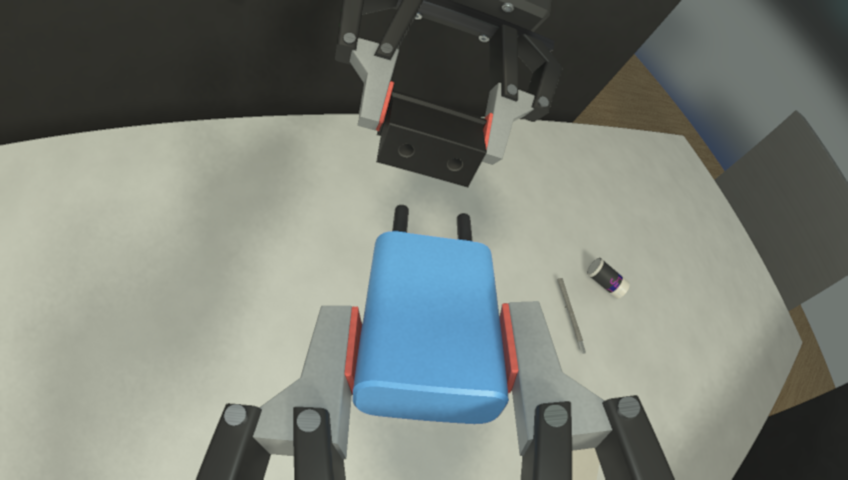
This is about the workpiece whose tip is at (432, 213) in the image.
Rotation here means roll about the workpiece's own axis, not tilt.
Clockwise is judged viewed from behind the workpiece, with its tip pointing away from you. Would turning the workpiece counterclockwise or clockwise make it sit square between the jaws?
counterclockwise
